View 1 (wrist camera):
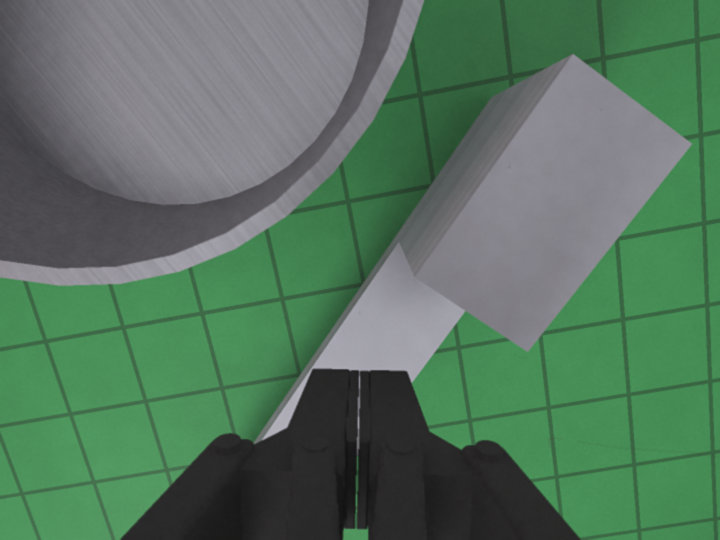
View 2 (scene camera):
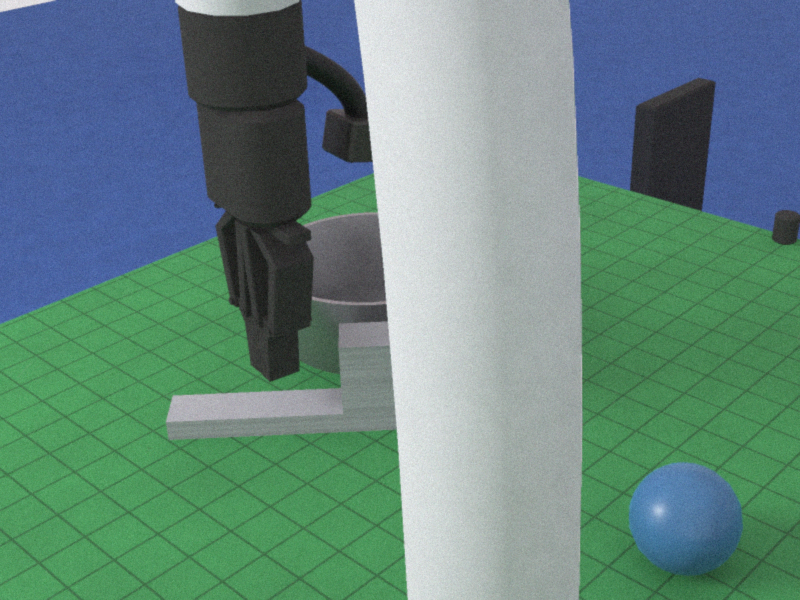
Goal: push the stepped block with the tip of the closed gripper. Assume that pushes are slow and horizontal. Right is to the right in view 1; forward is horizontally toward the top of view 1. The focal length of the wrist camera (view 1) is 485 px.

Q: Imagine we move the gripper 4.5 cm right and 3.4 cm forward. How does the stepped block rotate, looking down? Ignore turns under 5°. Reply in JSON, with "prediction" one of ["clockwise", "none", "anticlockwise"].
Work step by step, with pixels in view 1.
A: The push goes from (358, 405) to (547, 275).
In view 1, it goes mostly right.
The center of mass is at (445, 273). Projected to the push's height, it's at (454, 286).
The push's line passes below the center of mass.
Pushing right, below the center of mass, turns it counterclockwise.
Answer: {"prediction": "anticlockwise"}

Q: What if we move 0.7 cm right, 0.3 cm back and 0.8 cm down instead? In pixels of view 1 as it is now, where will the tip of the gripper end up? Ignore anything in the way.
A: (386, 402)
